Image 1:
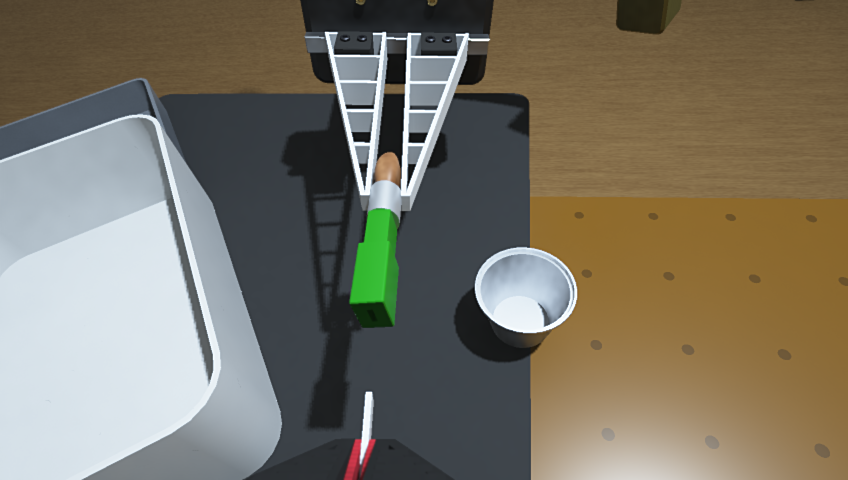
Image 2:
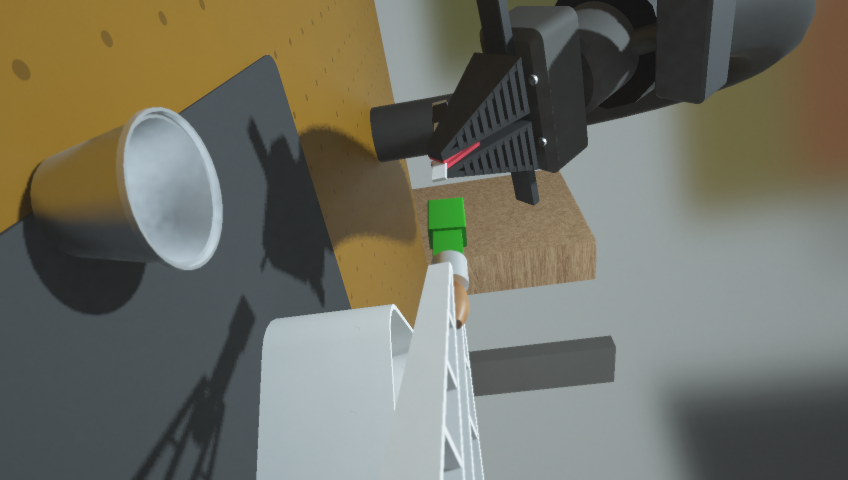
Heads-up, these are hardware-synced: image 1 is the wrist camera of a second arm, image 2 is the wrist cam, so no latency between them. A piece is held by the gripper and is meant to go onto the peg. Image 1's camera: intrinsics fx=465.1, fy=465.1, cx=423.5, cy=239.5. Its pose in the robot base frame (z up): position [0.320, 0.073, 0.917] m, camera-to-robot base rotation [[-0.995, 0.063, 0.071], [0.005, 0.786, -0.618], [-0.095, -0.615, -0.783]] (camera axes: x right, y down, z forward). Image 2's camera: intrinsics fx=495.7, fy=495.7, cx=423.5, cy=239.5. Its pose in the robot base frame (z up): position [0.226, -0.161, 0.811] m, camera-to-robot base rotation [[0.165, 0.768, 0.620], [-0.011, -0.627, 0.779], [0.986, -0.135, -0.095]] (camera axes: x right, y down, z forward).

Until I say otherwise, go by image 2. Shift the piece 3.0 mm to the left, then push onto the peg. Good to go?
Not yet. Swing the piece's tail end 2° away from the viewer, pivoting on its leading end. Twist it 10° anticlockwise, as seen from its tail end. Then make that move, and guide it straight on.

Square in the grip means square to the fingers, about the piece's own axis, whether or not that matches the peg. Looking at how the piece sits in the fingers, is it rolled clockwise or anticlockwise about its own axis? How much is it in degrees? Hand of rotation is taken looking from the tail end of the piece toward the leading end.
clockwise, 10°
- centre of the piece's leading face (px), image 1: (372, 315)
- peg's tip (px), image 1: (369, 396)
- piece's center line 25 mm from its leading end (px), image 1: (380, 245)
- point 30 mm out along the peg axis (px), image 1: (377, 298)
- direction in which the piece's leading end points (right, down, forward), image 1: [-0.03, 0.78, -0.63]
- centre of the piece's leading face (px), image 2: (446, 208)
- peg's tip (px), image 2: (439, 179)
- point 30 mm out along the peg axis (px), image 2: (438, 219)
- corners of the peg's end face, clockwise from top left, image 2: (432, 179), (445, 176), (446, 179), (432, 182)
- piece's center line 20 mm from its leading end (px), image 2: (447, 236)
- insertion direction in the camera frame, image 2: [0.03, -0.63, 0.77]
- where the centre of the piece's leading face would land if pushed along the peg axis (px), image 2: (445, 179)
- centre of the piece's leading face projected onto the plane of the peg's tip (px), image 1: (366, 392)

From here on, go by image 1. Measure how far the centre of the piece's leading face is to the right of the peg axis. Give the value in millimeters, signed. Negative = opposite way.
-1.0
